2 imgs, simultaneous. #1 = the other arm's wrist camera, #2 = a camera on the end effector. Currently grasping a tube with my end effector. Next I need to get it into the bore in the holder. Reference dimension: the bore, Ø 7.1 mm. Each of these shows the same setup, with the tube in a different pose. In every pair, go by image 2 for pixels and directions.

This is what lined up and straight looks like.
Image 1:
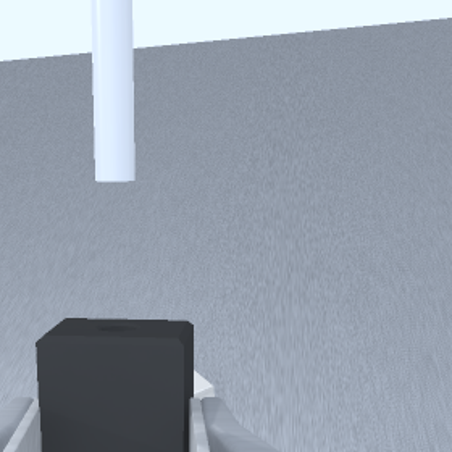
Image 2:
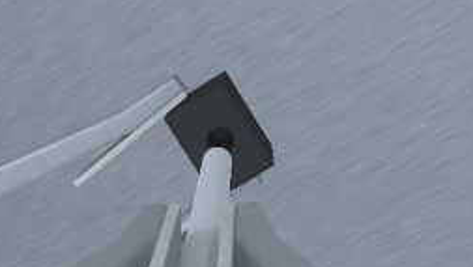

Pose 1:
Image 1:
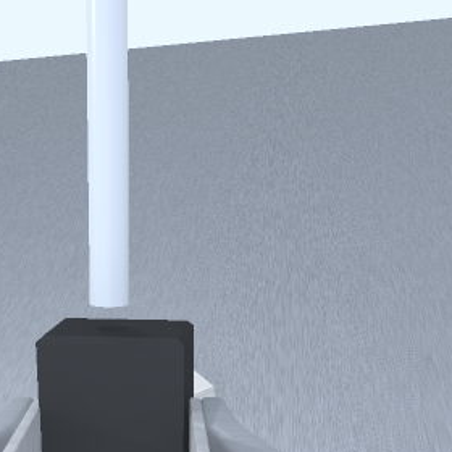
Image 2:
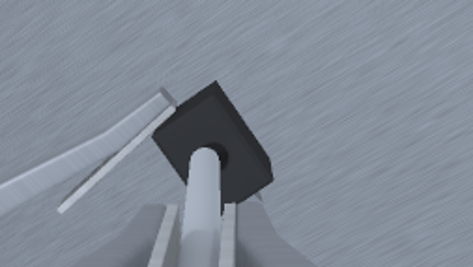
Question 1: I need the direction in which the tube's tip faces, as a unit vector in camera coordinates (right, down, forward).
[-0.03, -0.23, 0.97]

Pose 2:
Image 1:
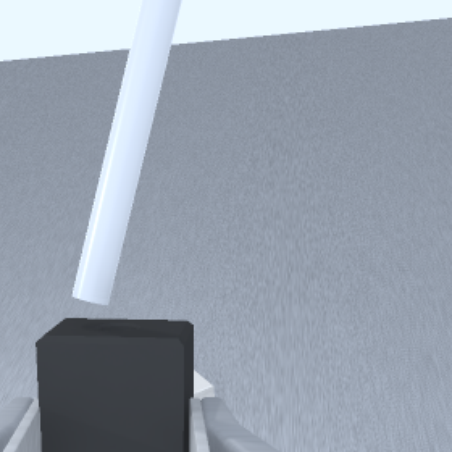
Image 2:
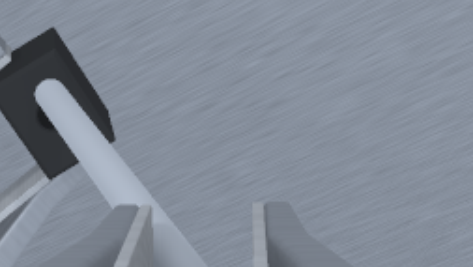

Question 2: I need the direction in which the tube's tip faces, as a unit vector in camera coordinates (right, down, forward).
[-0.42, -0.43, 0.80]

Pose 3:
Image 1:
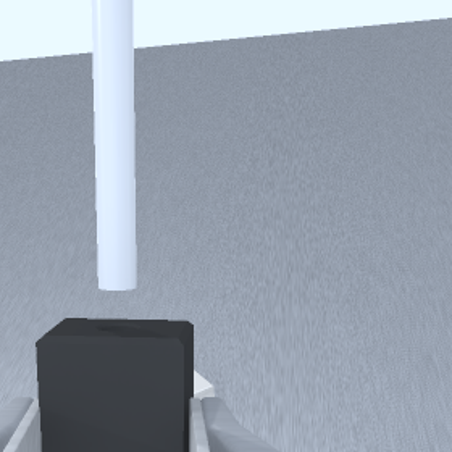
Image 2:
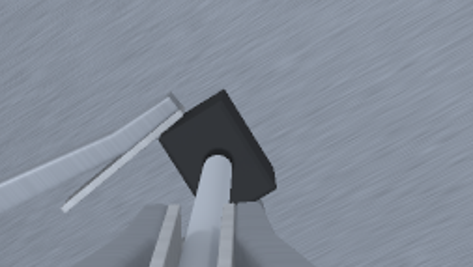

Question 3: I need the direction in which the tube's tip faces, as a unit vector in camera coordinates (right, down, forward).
[0.01, -0.20, 0.98]

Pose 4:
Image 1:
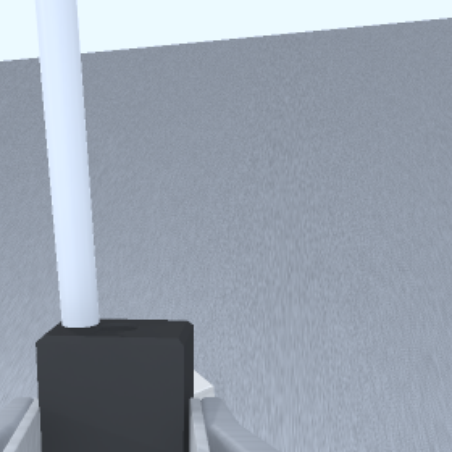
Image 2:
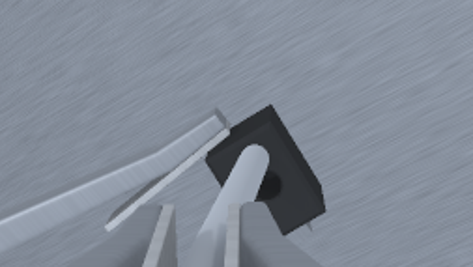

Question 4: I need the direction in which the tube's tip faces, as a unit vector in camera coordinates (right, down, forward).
[0.11, -0.24, 0.97]

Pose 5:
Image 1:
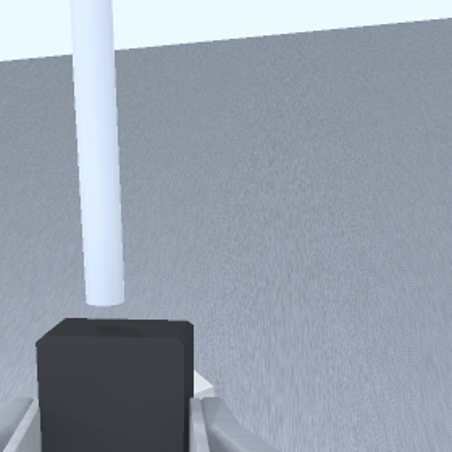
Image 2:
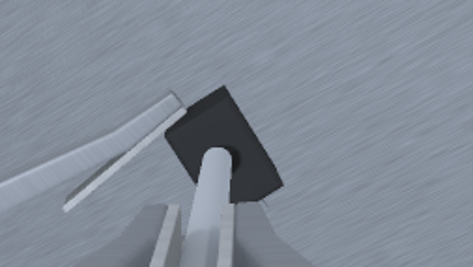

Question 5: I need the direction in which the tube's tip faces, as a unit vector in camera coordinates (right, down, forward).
[0.00, -0.23, 0.97]
